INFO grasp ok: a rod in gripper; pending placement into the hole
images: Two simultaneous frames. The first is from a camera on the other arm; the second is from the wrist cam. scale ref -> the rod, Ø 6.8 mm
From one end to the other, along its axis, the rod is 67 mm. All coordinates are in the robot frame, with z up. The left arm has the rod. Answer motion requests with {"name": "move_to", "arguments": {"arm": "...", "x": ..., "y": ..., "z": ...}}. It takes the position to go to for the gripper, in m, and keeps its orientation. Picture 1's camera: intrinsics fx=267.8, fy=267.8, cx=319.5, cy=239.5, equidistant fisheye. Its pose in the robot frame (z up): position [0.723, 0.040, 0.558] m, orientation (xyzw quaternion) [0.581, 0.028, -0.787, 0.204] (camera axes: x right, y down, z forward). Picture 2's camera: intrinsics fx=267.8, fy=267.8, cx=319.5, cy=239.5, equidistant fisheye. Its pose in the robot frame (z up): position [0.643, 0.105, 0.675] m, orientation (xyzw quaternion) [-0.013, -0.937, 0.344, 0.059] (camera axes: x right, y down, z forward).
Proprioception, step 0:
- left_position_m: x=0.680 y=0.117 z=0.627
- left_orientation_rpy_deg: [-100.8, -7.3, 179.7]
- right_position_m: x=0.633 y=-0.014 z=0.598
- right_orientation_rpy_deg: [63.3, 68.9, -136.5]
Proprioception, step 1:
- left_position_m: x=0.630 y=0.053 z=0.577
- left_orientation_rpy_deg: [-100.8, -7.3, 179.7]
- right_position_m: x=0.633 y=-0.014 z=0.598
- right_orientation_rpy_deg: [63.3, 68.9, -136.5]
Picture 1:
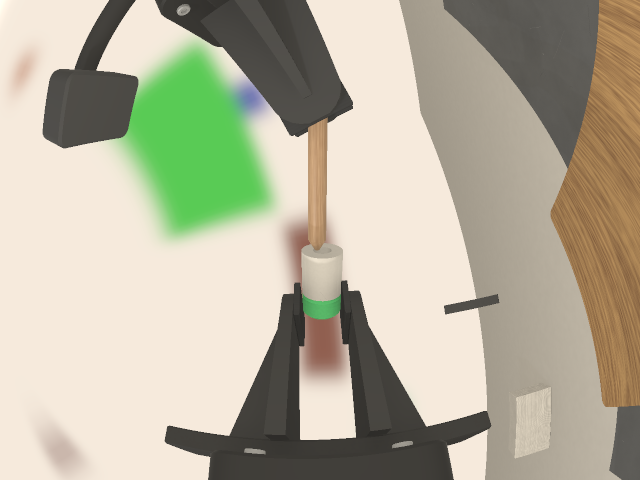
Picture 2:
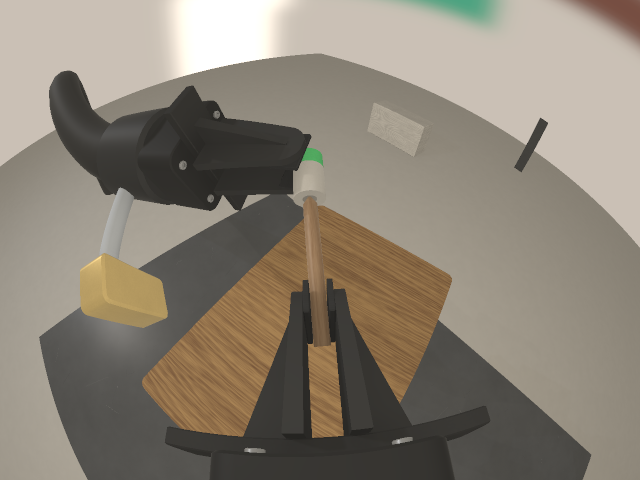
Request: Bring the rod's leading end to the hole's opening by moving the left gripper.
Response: {"name": "move_to", "arguments": {"arm": "left", "x": 0.630, "y": 0.052, "z": 0.575}}

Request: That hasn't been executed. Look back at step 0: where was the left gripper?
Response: x=0.680 y=0.117 z=0.627

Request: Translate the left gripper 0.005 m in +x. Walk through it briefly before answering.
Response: Now at x=0.630 y=0.053 z=0.577
Move by x=0.005 y=0.000 z=0.000
x: 0.630 + 0.005 = 0.635
y: 0.053 + 0.000 = 0.053
z: 0.577 + 0.000 = 0.577
So: {"name": "move_to", "arguments": {"arm": "left", "x": 0.635, "y": 0.053, "z": 0.577}}
